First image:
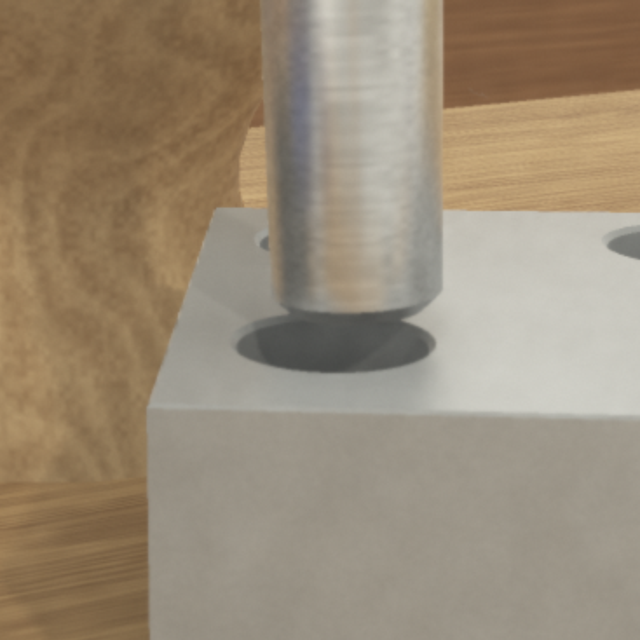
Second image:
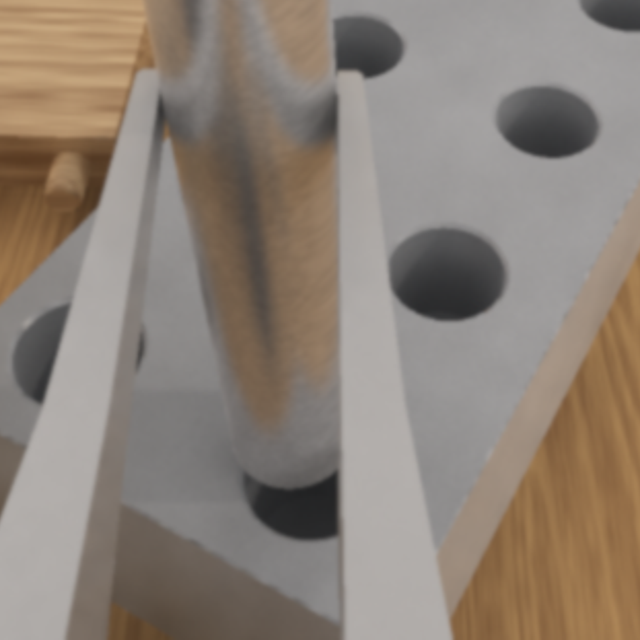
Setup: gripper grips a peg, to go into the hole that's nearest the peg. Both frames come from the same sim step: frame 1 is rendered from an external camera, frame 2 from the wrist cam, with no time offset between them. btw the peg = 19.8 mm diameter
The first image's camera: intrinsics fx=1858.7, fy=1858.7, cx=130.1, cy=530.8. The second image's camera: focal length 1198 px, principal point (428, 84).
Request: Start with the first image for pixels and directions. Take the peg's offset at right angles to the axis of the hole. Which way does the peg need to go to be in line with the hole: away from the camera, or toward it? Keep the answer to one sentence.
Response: It needs to go toward the camera.
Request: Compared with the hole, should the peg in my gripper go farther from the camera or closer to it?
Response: It should go closer to the camera.
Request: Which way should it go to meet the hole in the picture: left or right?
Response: Left
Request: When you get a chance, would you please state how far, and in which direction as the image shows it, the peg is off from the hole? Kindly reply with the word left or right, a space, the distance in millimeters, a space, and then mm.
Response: right 2.7 mm
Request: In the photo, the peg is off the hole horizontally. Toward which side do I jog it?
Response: The left side
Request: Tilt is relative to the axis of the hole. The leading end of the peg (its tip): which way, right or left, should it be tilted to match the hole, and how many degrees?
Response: Left, 2.8°
